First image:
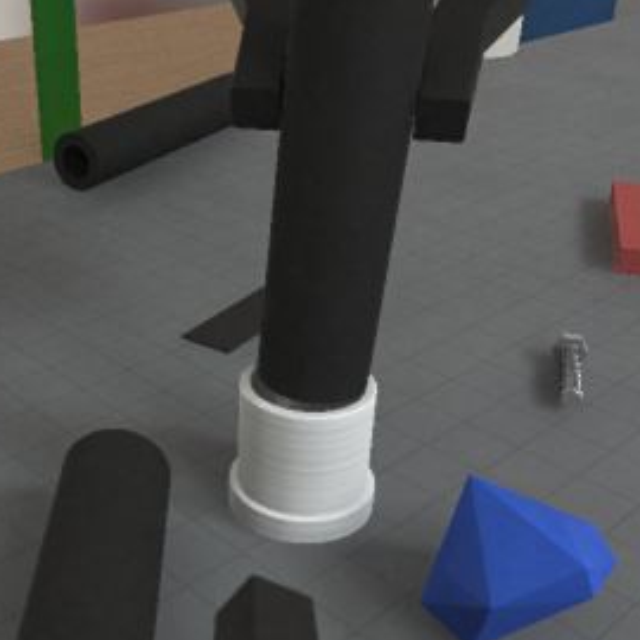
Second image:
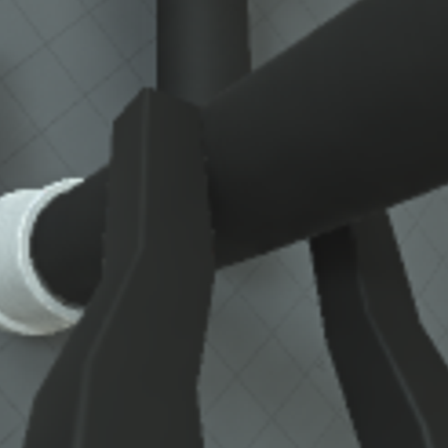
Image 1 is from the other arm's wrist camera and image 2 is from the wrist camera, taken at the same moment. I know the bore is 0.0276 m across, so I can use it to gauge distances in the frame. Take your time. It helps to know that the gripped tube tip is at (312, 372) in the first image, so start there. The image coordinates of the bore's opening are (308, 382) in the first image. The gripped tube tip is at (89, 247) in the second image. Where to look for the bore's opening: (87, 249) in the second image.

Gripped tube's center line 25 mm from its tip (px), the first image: (325, 277)
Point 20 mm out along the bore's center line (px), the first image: (313, 305)
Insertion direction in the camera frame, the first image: [0.00, 0.85, 0.52]
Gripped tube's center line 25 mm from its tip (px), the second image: (142, 223)
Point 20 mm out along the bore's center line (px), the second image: (132, 238)
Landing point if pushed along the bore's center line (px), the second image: (83, 248)
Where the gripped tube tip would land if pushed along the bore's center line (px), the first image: (311, 382)
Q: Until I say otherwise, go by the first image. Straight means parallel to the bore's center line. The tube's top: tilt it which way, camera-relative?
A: Away from the camera.
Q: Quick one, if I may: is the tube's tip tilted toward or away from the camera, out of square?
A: Away
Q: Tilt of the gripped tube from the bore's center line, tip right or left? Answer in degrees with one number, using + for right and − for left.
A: -3
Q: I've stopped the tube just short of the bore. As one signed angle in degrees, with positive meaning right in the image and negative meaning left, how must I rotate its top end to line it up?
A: -3°
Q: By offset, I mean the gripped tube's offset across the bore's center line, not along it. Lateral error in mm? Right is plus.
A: 0.9 mm
